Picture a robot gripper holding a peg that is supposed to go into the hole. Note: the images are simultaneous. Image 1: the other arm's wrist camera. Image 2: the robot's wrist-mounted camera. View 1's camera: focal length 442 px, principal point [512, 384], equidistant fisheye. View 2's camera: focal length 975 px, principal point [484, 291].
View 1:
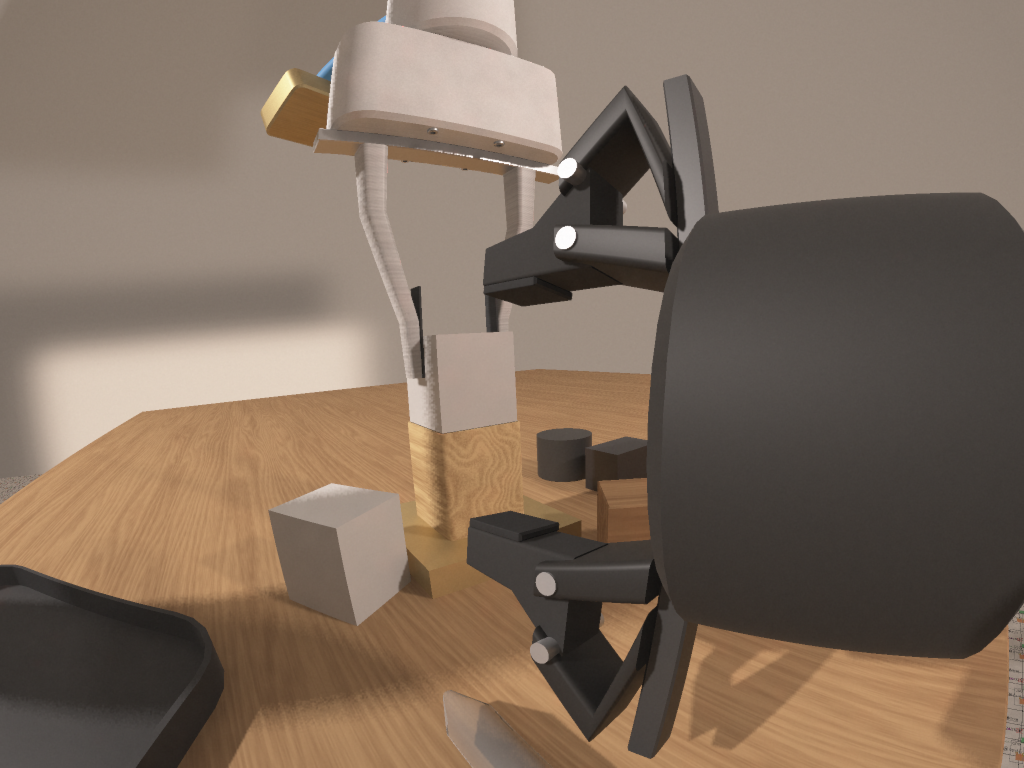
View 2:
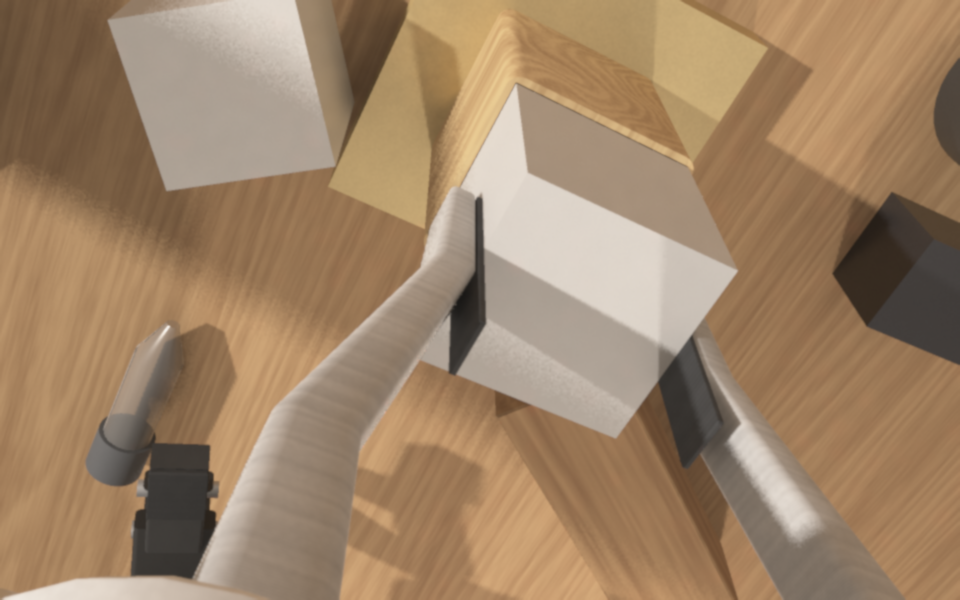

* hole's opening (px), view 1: [461, 421]
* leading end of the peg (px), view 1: [461, 421]
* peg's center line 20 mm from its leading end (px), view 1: [458, 378]
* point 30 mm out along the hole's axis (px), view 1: [457, 357]
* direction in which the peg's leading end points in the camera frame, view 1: [0.05, 0.99, 0.10]
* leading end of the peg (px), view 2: [556, 207]
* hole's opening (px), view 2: [556, 206]
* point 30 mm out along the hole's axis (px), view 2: [569, 283]
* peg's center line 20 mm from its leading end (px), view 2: [564, 255]
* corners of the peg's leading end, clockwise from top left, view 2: [516, 83], [688, 167], [590, 315], [429, 245]
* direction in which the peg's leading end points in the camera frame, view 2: [-0.01, -0.51, 0.86]
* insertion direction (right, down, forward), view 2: [-0.01, -0.51, 0.86]
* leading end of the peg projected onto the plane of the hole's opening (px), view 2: [556, 206]
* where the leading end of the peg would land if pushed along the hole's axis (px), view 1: [461, 421]
